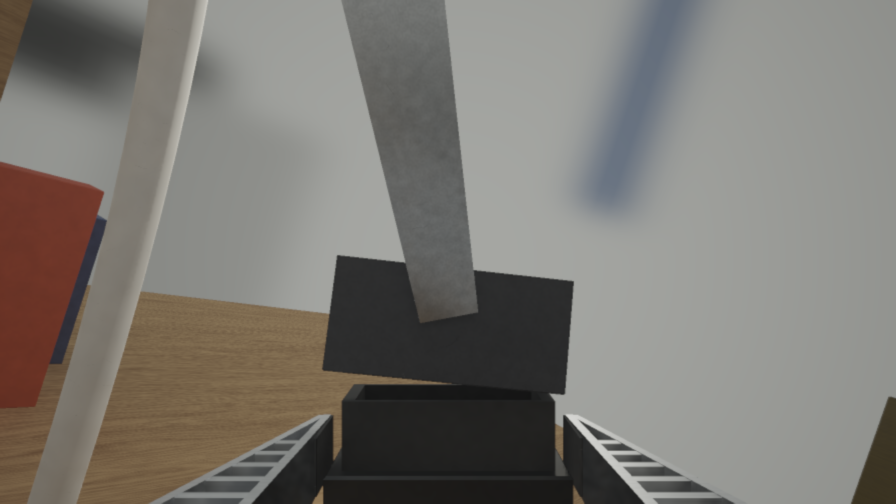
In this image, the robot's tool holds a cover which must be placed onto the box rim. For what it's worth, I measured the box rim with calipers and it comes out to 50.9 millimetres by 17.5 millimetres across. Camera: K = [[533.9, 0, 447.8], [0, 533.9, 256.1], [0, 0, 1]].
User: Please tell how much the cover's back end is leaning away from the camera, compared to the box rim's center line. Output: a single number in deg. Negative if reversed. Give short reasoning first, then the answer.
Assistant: Leading end at [442, 377]
10 mm back along its center line: [446, 336]
If it were straight, that would be at [442, 336]
The difference has a component of 0.7 px farther from the camera
At about 0.62 px/mm, that's 0.7 / 0.62 = 1.1 mm
Its back end leans asin(1.1 / 10) = 6° that way, so its leading end points closer to the camera
So: +6

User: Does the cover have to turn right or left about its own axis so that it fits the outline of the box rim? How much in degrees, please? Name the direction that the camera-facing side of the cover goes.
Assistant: 3° left

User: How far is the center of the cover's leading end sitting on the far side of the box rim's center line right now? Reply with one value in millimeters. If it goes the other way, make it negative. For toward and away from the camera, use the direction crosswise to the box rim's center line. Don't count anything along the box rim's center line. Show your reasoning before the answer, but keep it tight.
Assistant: Leading end at [442, 377], box rim at [448, 392]
Gap along the axis ≈ 5.1 mm
Pushed straight on, it lands at [442, 398]
Its miss has a component of 6.9 px closer to the camera
Scale that way ≈ 1.05 px/mm
Offset = 6.9 / 1.05 = 6.6 mm
So: -6.6

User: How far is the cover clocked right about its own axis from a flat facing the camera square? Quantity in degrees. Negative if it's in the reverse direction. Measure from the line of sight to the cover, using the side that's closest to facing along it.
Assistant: +3

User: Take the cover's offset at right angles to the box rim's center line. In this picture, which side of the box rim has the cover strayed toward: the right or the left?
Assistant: It has strayed toward the left.

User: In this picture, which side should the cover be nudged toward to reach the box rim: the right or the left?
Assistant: It should be nudged toward the right.
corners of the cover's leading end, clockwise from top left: [321, 370], [336, 362], [543, 383], [565, 395]
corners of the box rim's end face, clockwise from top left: [354, 383], [542, 383], [555, 401], [341, 401]
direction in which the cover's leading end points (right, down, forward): [-0.10, 0.99, -0.11]
